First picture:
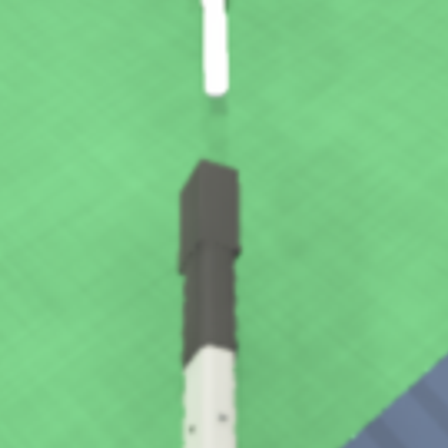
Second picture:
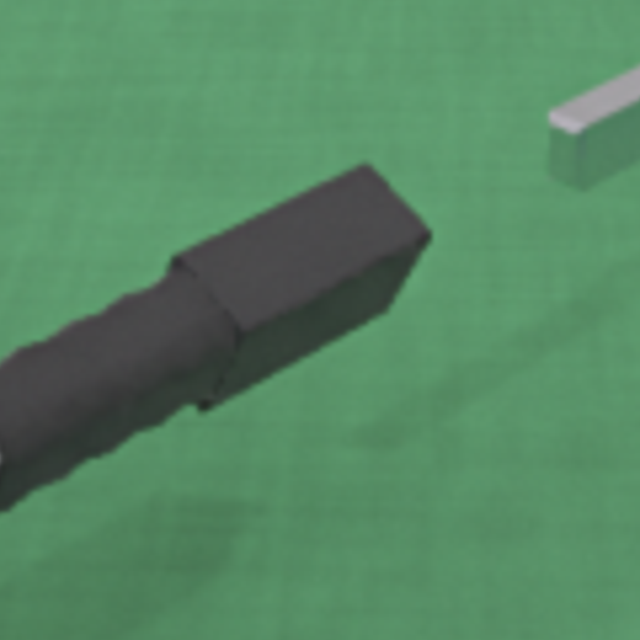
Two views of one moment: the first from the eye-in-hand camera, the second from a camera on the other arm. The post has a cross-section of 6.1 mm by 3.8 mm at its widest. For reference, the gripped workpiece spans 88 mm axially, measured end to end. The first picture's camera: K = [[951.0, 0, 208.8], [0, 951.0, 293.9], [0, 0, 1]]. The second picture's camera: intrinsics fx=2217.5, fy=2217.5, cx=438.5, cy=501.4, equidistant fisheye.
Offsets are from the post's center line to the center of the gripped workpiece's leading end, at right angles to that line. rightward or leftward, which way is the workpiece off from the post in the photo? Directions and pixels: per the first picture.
leftward
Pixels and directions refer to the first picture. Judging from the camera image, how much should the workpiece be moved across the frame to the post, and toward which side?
2.1 mm toward the right
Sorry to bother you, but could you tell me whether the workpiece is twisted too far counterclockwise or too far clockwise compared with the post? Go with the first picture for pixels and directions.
Clockwise
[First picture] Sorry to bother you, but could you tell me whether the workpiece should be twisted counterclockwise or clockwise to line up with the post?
Counterclockwise
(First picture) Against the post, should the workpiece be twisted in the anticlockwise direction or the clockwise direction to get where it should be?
anticlockwise
